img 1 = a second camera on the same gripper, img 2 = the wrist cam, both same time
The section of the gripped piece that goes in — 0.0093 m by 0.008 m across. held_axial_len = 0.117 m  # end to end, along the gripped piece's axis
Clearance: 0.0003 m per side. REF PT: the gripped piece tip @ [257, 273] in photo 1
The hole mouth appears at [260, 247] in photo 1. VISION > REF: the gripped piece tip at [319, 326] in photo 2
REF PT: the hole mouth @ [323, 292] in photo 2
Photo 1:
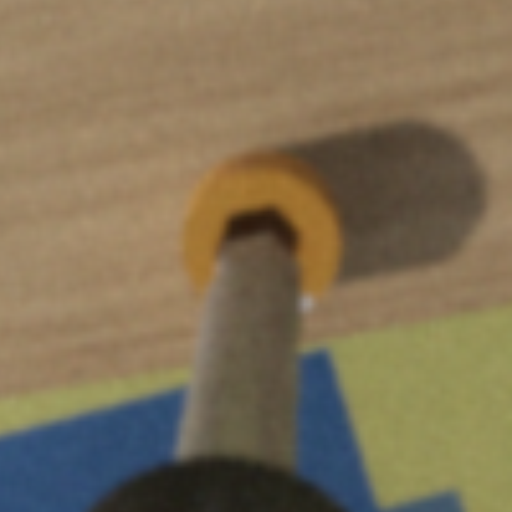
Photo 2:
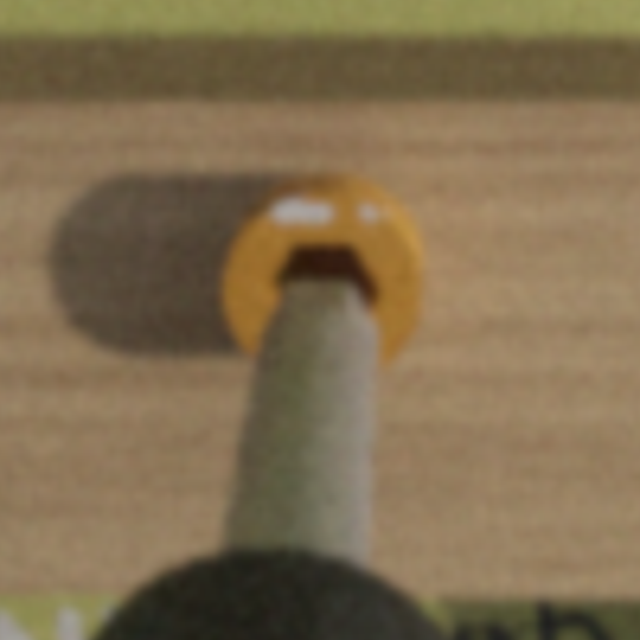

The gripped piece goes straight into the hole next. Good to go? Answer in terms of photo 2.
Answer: Yes. It's lined up and straight, so guide it straight in.

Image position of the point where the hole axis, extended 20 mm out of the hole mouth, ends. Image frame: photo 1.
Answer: [253, 307]

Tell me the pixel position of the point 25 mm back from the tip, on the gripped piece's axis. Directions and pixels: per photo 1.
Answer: [247, 357]

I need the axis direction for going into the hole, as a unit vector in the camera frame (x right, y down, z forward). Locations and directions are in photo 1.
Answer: [0.00, -0.22, 0.98]

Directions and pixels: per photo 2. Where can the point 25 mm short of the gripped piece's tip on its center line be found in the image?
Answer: [307, 430]

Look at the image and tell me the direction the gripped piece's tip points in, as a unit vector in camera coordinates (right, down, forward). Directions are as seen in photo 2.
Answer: [0.00, -0.22, 0.98]

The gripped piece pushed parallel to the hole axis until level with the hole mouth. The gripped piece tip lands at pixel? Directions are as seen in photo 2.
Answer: [323, 293]

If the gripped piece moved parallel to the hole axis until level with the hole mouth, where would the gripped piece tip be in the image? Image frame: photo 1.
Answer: [260, 246]

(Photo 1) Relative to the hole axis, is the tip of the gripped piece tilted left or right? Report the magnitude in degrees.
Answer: 0°
